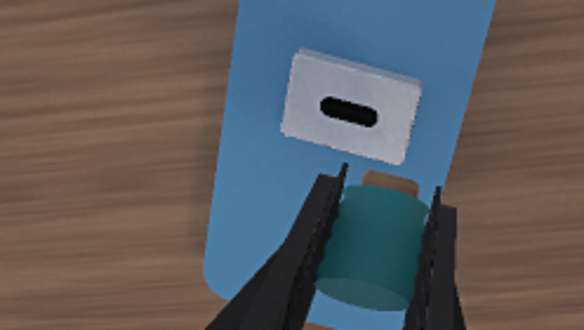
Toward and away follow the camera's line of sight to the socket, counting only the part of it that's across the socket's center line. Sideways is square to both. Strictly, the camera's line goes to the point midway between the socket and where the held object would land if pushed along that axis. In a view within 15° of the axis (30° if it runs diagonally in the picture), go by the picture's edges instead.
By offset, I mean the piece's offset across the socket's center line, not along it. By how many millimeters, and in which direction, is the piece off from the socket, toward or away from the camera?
3 mm away from the camera
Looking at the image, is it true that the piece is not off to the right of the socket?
No
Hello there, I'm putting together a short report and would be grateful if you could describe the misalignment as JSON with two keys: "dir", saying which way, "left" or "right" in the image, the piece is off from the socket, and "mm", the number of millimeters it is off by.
{"dir": "right", "mm": 11}
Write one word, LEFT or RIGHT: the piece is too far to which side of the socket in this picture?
RIGHT
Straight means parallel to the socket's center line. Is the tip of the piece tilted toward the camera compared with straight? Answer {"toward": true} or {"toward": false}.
{"toward": false}
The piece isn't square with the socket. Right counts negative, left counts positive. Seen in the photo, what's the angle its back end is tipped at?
-2°
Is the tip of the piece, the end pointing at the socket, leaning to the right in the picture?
No
